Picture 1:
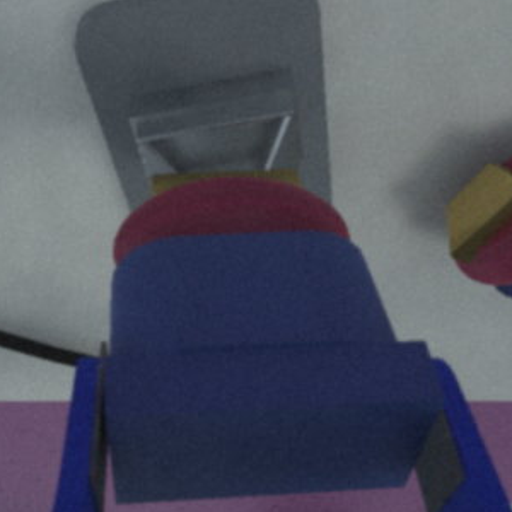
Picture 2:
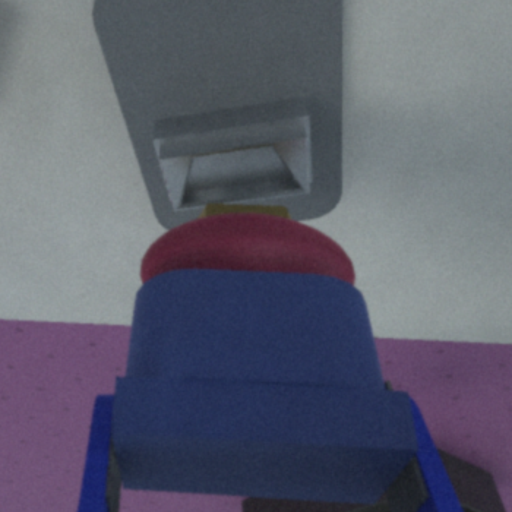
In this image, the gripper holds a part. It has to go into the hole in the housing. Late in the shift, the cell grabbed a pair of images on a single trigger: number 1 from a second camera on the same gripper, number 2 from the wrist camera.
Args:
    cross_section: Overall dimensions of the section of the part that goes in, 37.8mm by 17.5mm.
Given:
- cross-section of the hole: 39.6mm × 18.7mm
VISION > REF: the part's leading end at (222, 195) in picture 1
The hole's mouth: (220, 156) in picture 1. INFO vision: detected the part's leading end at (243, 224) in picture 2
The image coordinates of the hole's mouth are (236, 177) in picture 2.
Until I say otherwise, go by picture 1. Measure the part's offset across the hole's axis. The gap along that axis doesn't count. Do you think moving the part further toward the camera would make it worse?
Yes
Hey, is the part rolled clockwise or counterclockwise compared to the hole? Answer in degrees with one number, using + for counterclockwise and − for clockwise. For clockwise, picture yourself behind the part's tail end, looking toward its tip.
-12
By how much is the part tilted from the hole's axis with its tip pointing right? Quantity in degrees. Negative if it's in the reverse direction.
-2
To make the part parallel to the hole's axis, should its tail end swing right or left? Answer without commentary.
left
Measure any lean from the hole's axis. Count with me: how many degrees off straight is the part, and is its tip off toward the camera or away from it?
2 degrees, away from the camera.
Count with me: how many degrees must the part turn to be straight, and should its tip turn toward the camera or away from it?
2 degrees, toward the camera.
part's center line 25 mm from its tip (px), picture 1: (235, 266)
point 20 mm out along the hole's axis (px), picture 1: (227, 204)
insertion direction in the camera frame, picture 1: [-0.03, -0.63, 0.78]
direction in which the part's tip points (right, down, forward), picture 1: [-0.06, -0.60, 0.80]
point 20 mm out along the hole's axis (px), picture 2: (239, 221)
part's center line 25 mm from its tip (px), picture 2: (246, 293)
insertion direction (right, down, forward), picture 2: [0.03, -0.68, 0.73]
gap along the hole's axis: 19 mm
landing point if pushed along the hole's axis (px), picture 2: (239, 182)
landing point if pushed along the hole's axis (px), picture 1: (216, 149)
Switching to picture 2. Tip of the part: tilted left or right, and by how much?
Right by 2°
